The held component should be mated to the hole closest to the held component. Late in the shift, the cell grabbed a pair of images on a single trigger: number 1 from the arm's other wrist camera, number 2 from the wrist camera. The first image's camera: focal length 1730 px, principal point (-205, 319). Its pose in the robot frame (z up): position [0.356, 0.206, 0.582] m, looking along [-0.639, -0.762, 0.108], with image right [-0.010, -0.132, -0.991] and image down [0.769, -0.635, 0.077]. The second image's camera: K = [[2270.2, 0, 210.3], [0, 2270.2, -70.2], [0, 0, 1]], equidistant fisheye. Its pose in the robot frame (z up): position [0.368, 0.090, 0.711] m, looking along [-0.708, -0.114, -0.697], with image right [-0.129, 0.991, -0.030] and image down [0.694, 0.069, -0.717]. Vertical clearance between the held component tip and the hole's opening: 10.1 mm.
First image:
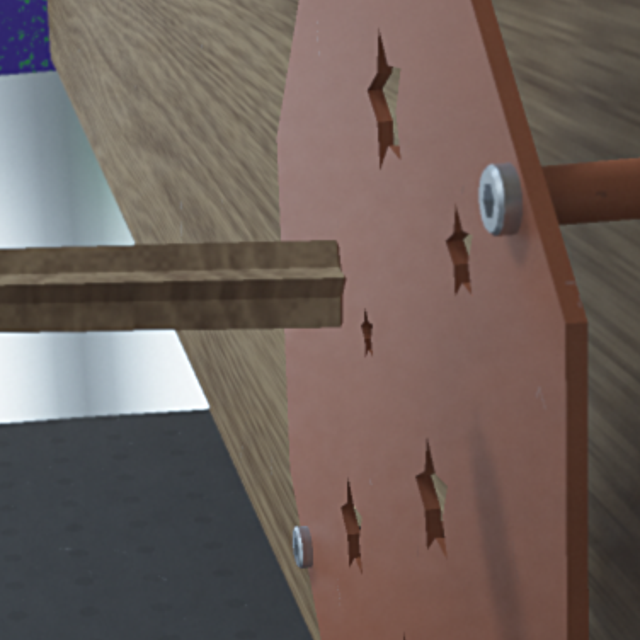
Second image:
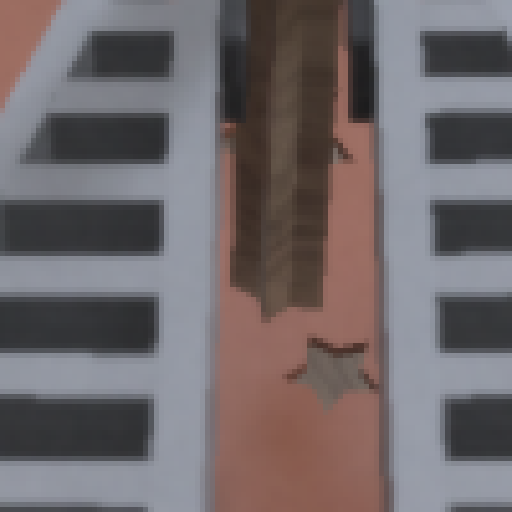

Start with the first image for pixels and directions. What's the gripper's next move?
Swing the held component's back end 3° toward the bottom of the picture, pivoting on its leading end. Turn it 9° counterclockwise, as seen from its back end. Move the held component 2 mm toward the top of the picture and 5 mm to the near side. Then guide it straight in.
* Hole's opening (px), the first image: (459, 254)
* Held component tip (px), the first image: (338, 286)
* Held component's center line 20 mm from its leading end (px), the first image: (124, 290)
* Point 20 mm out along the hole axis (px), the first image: (237, 272)
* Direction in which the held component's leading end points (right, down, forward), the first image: [0.99, -0.02, -0.11]
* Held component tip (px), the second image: (280, 289)
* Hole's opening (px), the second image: (332, 371)
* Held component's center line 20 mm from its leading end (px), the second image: (287, 135)
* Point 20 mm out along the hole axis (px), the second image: (335, 237)
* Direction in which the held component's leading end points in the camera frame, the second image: [-0.01, 0.75, 0.66]
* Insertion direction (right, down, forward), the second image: [0.03, 0.72, 0.70]
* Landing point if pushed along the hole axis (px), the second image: (281, 353)
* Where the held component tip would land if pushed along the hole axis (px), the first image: (447, 277)
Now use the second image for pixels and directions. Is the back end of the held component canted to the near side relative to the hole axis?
No
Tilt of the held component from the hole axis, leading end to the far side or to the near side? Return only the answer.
Near side
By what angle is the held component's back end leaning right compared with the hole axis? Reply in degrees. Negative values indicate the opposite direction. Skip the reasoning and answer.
+2
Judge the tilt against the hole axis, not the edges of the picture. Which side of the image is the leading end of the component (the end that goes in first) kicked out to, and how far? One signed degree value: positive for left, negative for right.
2°
